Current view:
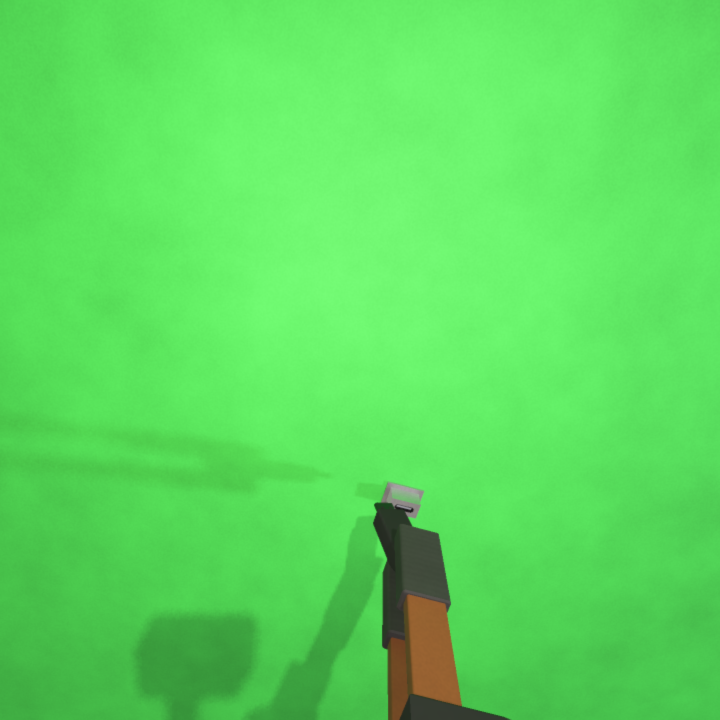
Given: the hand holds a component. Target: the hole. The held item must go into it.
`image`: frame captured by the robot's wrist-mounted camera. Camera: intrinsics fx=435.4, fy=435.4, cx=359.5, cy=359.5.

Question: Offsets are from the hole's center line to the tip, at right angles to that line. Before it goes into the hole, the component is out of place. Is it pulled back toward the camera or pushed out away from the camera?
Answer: Pulled back
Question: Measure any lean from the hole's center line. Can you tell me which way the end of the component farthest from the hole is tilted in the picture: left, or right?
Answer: Right
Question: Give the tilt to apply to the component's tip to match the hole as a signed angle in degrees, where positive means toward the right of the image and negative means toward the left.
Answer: +14°
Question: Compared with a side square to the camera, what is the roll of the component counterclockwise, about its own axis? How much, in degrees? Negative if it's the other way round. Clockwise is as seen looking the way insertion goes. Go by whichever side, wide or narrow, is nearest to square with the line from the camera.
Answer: -36
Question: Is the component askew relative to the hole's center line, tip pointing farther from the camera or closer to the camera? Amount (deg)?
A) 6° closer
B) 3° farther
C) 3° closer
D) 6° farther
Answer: A
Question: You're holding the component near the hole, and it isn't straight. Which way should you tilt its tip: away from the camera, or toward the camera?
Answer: away
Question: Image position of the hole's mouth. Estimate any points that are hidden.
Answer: [404, 508]
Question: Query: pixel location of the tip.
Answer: [383, 504]
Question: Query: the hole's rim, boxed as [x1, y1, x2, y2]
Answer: [394, 504, 413, 512]
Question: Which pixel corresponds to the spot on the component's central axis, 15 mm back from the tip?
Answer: [395, 530]
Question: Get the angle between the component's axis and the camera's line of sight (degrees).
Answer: 44°
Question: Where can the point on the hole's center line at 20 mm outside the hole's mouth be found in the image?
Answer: [409, 540]
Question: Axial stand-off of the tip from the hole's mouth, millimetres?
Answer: 7.9 mm
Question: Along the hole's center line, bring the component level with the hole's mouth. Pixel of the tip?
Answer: [382, 493]
